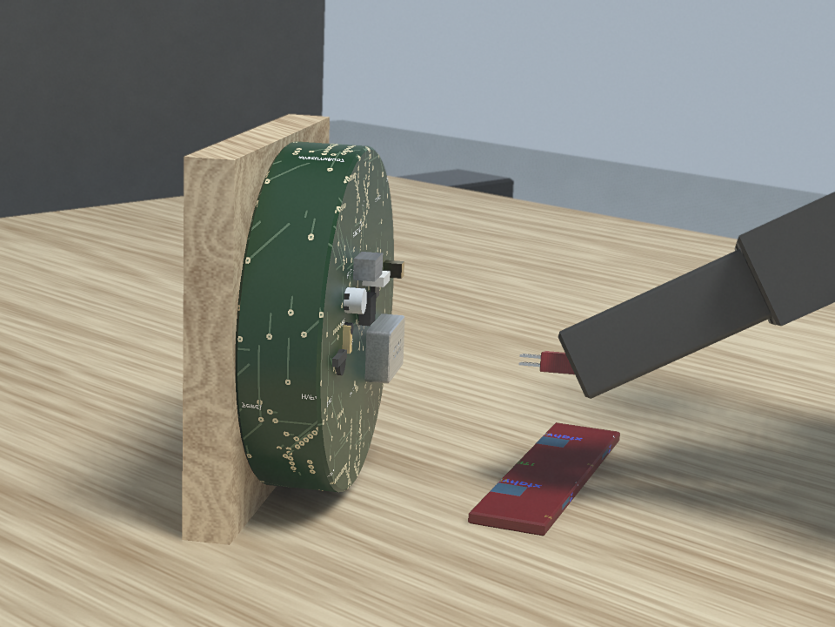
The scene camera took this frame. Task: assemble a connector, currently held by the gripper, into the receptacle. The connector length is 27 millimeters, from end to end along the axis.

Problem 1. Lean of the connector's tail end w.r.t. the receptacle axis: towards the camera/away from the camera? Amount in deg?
0°
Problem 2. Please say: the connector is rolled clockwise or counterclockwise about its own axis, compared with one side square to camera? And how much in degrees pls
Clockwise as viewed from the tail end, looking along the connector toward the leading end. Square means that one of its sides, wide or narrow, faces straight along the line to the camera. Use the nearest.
Counterclockwise, 2°
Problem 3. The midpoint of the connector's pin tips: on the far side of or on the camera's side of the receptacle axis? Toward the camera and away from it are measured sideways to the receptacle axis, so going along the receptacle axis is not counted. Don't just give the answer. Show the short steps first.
Leading end at [520, 359], receptacle at [397, 349]
Gap along the axis ≈ 39.8 mm
Pushed straight in, it lands at [395, 348]
Its miss has a component of 1.8 px towards the camera
Scale that way ≈ 0.55 px/mm
Offset = 1.8 / 0.55 = 3.3 mm
=> Camera's side
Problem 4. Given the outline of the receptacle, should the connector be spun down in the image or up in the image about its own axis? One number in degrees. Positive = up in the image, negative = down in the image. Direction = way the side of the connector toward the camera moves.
-13
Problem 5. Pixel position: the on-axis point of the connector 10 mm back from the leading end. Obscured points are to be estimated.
[553, 362]
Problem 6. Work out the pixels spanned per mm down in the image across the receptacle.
3.2
